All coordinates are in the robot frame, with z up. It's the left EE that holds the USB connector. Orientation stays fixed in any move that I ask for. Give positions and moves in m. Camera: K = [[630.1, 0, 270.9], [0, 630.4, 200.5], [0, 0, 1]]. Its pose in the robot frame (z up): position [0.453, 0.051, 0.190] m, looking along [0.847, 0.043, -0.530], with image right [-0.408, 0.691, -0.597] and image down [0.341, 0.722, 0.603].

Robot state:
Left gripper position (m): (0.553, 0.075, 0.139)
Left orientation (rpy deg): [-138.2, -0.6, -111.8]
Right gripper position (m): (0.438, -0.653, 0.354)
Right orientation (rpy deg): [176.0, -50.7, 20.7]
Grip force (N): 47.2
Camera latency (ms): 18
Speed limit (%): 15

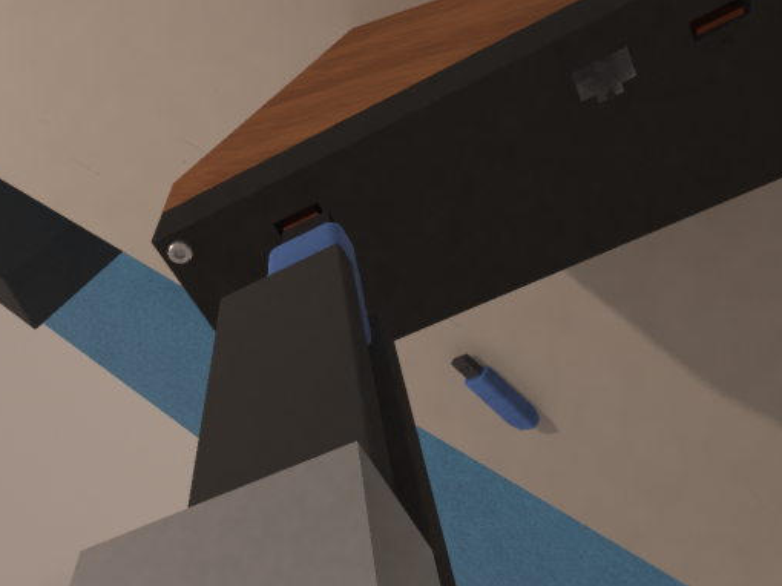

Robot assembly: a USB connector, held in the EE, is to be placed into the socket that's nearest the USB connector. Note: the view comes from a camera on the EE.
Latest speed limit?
15%
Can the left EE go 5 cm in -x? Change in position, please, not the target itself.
(-0.050, 0.000, 0.000)
